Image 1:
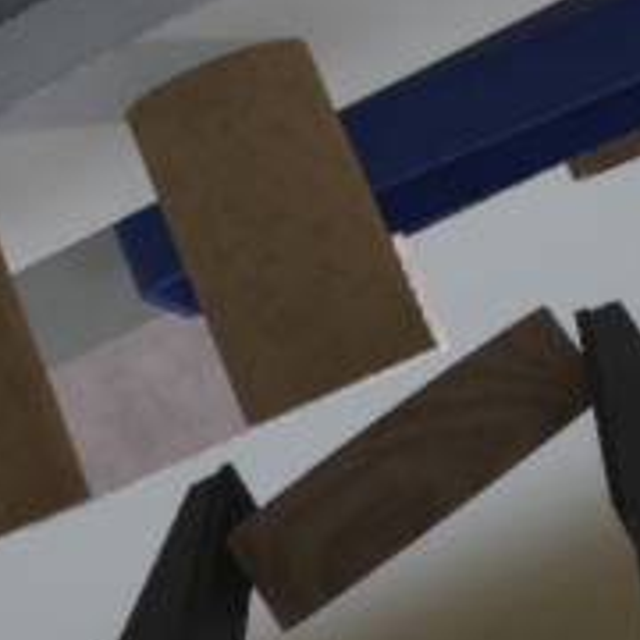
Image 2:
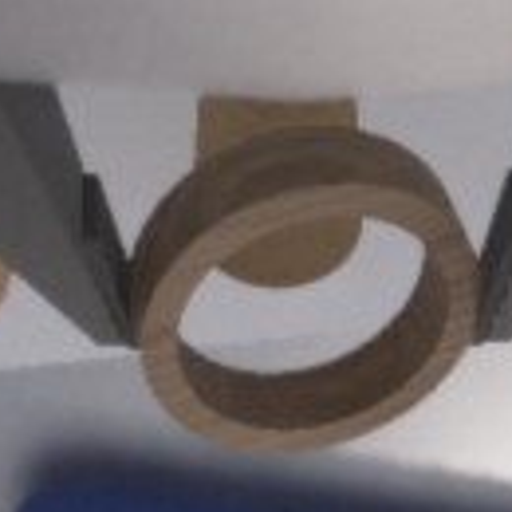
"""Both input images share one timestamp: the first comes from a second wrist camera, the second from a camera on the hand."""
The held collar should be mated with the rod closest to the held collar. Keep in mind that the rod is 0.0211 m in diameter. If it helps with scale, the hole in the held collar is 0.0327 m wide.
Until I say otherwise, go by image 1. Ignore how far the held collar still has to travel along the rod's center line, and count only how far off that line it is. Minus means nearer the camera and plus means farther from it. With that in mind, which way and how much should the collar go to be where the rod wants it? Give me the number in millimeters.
-3 mm
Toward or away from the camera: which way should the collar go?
Toward the camera
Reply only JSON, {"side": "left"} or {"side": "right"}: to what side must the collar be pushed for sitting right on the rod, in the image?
{"side": "left"}
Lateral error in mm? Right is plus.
3 mm
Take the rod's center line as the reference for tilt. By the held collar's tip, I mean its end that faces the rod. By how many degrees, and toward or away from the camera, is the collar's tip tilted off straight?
3 degrees, away from the camera.
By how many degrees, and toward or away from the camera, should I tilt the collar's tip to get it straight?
3 degrees, toward the camera.
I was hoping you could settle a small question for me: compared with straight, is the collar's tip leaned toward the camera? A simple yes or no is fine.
No
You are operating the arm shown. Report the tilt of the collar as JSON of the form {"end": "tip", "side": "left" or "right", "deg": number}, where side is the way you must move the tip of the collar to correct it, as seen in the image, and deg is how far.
{"end": "tip", "side": "right", "deg": 12}
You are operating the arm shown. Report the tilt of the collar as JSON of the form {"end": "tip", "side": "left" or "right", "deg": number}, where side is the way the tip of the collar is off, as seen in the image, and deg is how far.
{"end": "tip", "side": "left", "deg": 12}
